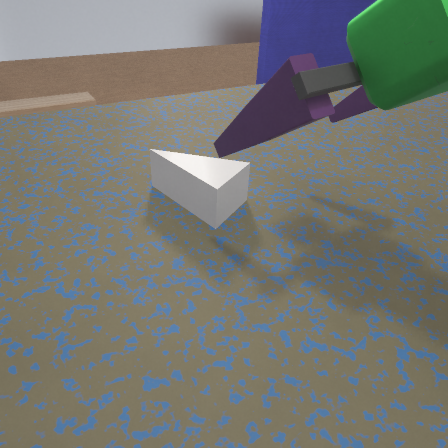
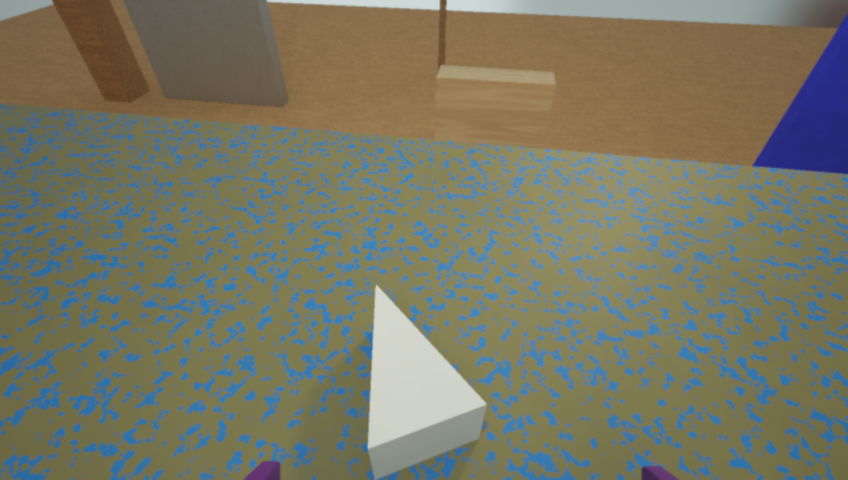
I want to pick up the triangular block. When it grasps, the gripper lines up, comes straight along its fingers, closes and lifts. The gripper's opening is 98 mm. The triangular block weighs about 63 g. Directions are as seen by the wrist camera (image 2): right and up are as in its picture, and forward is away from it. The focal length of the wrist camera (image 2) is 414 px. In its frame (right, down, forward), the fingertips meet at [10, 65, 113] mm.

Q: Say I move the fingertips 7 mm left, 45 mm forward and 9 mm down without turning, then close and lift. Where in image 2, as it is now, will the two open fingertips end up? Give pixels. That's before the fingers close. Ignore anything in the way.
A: [304, 430] and [561, 433]

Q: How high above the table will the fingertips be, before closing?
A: 41 mm

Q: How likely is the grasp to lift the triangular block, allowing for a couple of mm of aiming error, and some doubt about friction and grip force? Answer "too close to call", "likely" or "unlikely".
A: unlikely

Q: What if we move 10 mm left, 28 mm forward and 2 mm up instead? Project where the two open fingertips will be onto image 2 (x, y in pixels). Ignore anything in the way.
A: [279, 422] and [568, 425]

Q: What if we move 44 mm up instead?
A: [280, 311] and [641, 315]
